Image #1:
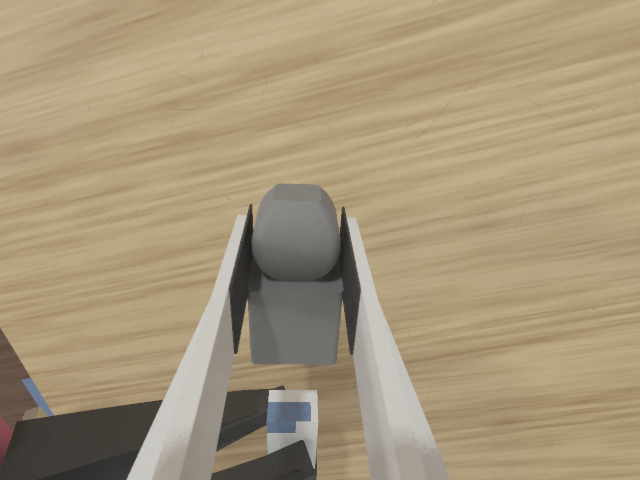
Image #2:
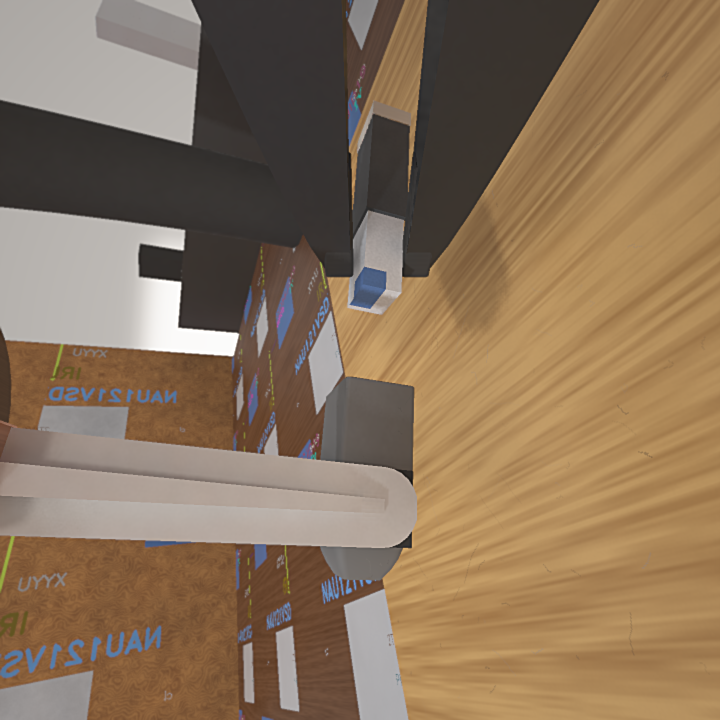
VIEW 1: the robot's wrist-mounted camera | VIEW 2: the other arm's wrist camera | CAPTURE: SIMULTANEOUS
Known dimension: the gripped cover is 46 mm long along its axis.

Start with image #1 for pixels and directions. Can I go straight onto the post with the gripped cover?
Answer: Yes. It's lined up and straight, so push it straight on.

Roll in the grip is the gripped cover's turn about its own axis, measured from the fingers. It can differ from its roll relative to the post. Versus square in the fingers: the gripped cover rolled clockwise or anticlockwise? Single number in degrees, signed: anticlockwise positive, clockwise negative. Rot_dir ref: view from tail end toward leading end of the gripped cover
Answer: 0

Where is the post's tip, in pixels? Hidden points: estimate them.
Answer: (292, 405)

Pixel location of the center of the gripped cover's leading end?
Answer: (294, 339)

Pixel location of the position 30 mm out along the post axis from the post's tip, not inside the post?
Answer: (294, 334)

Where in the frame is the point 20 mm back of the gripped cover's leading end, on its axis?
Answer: (295, 282)

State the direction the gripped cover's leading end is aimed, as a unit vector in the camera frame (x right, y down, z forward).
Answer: [-0.04, 0.87, 0.50]

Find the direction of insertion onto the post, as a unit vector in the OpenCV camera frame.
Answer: [-0.04, 0.87, 0.50]

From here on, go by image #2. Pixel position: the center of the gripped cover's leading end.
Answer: (367, 391)

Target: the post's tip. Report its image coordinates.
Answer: (373, 300)

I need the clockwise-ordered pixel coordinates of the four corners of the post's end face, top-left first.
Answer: (362, 284), (401, 292), (381, 314), (347, 307)

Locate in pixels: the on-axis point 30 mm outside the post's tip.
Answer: (367, 398)

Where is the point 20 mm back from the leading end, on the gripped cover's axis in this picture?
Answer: (363, 466)

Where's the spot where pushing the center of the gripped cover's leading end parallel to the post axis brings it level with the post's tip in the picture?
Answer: (373, 300)

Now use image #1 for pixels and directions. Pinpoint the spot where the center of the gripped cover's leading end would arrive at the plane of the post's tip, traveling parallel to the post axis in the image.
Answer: (292, 405)
